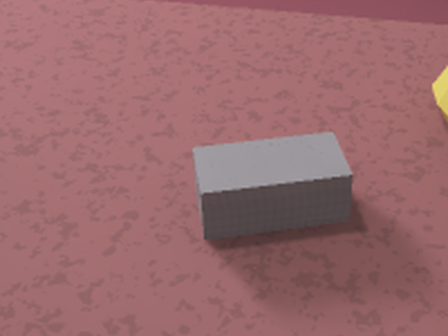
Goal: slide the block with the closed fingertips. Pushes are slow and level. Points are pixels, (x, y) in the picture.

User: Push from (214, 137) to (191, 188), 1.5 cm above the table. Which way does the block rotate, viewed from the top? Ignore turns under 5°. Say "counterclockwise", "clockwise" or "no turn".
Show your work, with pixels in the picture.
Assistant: In the picture, it goes mostly down.
The center of mass is at (270, 184). Projected to the push's height, it's at (270, 178).
The push's line passes left of the center of mass.
Pushing down, left of the center of mass, turns it counterclockwise.
Answer: counterclockwise
